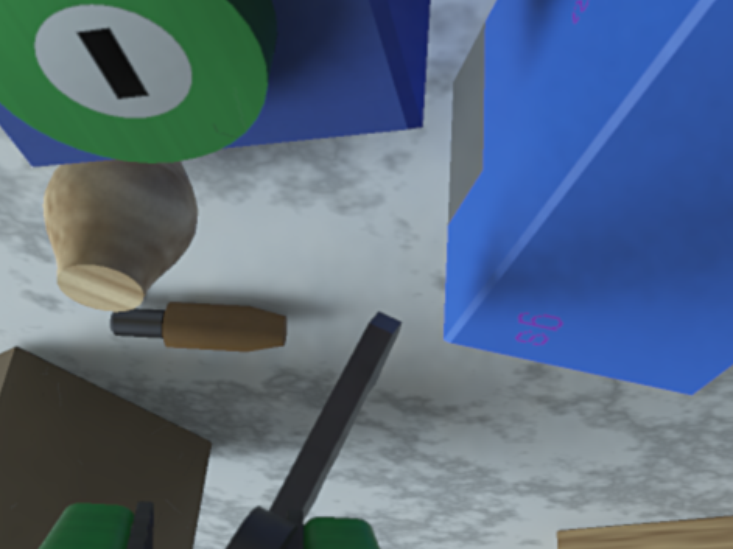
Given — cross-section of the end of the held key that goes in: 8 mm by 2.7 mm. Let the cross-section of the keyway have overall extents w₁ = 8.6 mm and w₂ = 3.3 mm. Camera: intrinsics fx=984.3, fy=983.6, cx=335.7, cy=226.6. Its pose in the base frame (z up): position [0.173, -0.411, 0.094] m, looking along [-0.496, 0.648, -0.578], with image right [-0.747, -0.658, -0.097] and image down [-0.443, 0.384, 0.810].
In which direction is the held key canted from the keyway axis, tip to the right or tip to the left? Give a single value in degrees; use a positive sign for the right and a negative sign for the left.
20
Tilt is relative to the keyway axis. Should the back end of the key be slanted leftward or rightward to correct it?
It should be slanted rightward.
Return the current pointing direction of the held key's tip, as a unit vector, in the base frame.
[-0.24, -0.27, -0.93]
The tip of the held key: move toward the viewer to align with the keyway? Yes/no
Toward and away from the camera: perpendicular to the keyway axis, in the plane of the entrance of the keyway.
Yes
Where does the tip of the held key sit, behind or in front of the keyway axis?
Behind
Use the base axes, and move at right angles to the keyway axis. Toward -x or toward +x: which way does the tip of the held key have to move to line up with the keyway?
+x
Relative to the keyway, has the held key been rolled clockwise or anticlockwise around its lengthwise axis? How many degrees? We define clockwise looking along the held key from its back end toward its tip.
Clockwise, 19 deg
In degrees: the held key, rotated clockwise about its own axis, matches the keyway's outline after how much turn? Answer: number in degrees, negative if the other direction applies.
-19
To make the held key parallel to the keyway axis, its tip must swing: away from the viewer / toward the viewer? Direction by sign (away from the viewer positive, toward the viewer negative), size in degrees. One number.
6
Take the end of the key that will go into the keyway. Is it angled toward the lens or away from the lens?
Toward the lens
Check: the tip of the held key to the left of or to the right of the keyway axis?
Right
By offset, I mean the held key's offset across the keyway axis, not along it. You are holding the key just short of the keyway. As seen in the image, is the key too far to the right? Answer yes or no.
Yes
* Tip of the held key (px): (389, 321)
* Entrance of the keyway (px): (114, 64)
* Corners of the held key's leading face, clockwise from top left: (378, 310), (402, 321), (399, 331), (376, 320)
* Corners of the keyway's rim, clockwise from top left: (75, 31), (109, 26), (150, 95), (118, 99)
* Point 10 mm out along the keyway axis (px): (86, 149)
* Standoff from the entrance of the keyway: 9.2 mm
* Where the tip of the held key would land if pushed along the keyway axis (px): (394, 248)
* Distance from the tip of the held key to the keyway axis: 36.7 mm
